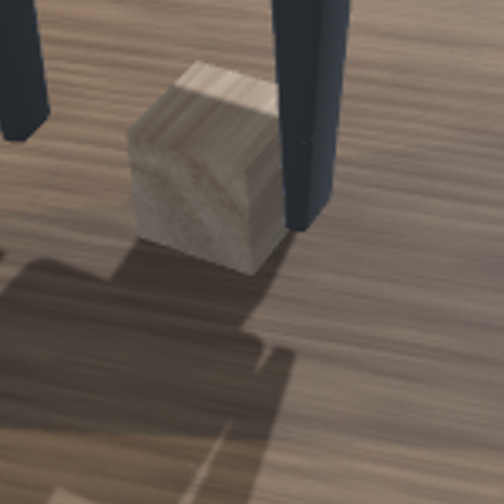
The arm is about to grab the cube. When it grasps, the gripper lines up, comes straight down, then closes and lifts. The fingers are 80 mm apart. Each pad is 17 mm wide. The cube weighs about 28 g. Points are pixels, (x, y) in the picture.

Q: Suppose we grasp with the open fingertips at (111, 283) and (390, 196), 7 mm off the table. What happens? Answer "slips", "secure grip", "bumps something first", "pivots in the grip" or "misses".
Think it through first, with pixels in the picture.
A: Way in: clear.
The fingers overlap it by 29 mm from their tips.
They meet a corner or a slope.
That's too steep for friction to hold.
Answer: slips
